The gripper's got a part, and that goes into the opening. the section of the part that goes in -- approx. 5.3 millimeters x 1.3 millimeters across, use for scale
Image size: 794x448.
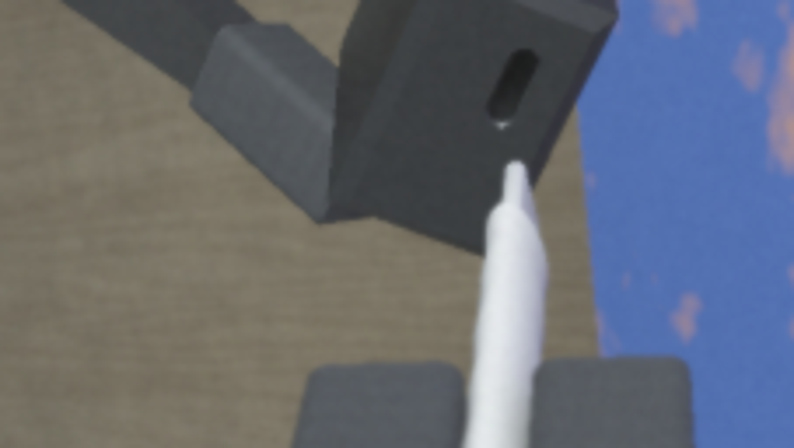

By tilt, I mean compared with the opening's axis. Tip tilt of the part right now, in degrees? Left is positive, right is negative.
-4°
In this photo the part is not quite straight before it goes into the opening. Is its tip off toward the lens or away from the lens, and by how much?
Away from the lens, 2°
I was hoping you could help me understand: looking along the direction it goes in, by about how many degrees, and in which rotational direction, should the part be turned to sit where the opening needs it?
36° clockwise
